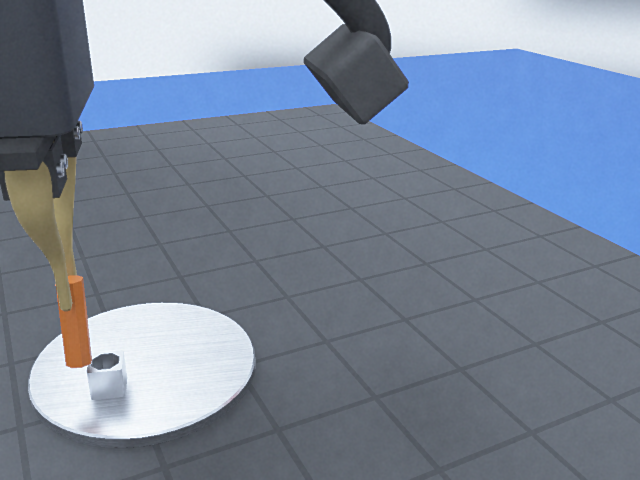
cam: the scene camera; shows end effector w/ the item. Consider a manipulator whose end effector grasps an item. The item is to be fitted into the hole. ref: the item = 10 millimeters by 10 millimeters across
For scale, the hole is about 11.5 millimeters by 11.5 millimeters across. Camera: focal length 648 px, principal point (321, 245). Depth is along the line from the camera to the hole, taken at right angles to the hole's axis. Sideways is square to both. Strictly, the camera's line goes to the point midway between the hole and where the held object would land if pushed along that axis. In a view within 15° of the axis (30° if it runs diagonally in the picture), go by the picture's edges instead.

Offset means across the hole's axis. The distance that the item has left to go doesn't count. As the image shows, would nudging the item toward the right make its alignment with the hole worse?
No
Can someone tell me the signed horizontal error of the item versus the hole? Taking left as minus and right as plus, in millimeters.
-10.4 mm
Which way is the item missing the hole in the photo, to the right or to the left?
It's missing it to the left.
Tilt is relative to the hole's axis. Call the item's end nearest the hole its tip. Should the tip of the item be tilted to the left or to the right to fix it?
The tip should be tilted to the right.
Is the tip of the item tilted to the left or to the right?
The tip is tilted to the left.
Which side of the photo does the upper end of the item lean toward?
The right.
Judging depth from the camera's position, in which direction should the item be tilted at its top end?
Toward the camera's position
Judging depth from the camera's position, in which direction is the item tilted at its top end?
Away from the camera's position
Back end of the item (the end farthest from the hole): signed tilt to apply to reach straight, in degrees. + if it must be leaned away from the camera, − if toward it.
-9°
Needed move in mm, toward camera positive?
-1.2 mm
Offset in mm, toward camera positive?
1.2 mm
